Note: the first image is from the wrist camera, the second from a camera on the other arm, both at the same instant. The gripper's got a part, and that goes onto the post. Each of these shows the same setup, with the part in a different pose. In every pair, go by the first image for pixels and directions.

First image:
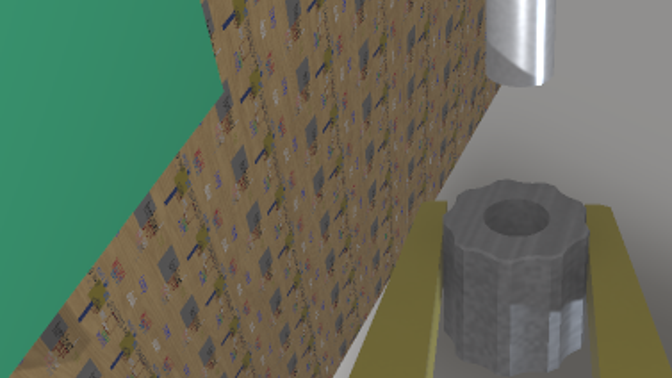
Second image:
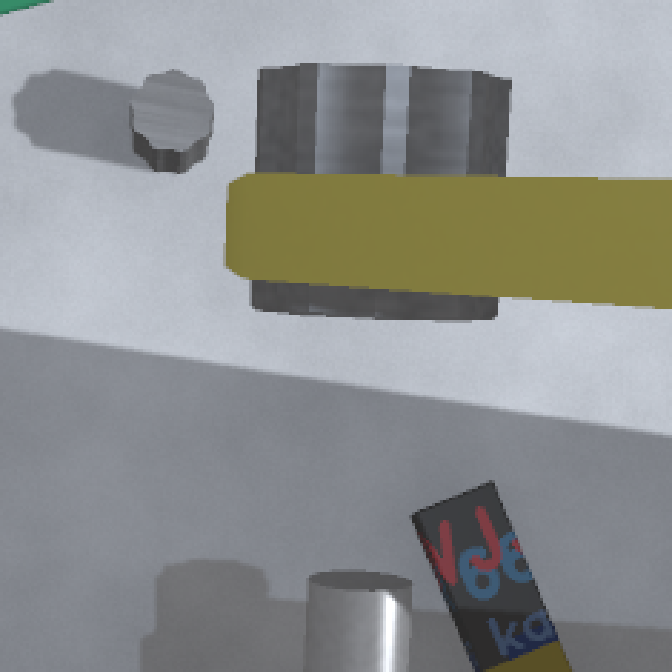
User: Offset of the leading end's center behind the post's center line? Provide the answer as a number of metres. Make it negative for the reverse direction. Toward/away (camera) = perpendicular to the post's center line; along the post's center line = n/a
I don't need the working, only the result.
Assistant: 0.000

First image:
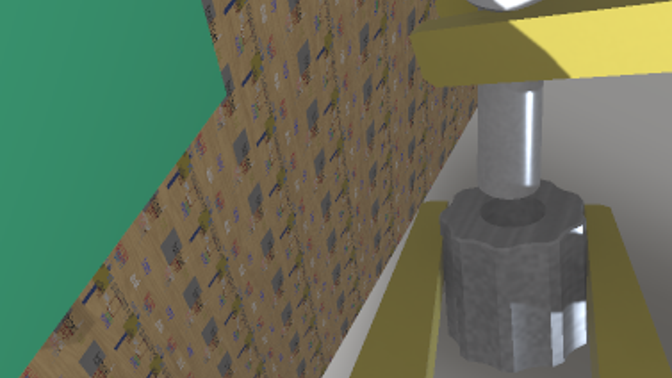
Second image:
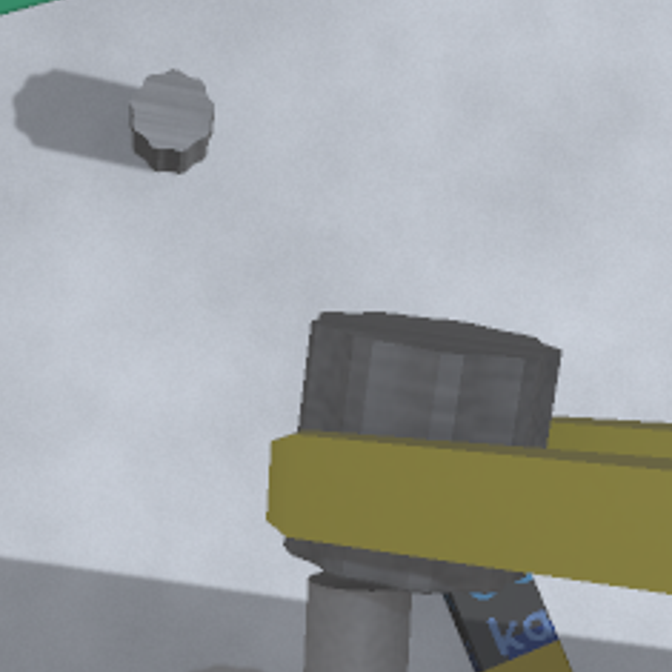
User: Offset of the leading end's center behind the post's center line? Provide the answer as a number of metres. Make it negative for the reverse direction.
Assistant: -0.003
